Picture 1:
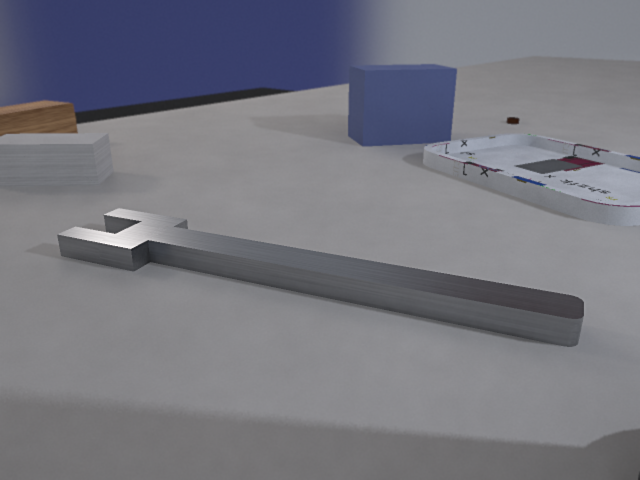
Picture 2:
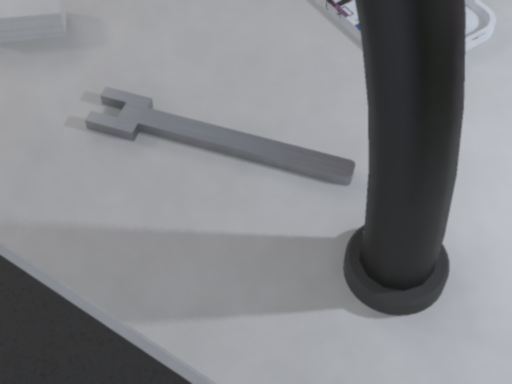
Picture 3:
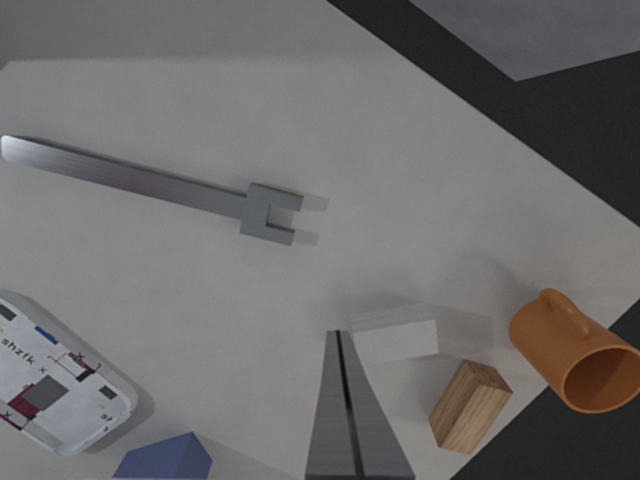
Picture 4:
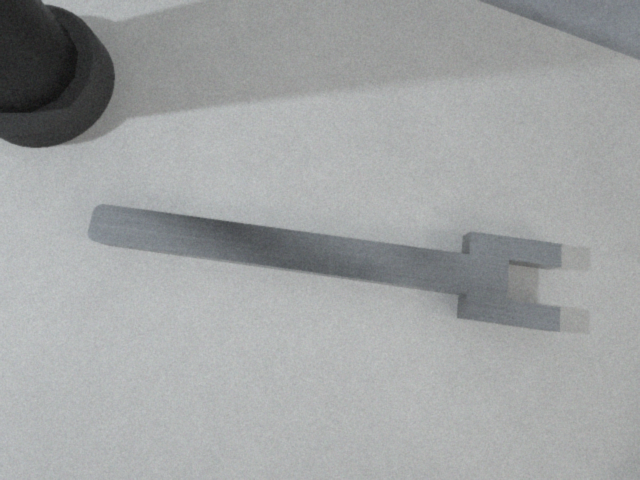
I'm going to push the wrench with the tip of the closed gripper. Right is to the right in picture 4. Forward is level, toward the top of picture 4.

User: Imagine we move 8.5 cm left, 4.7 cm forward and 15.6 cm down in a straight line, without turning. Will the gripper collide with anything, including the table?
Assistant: No
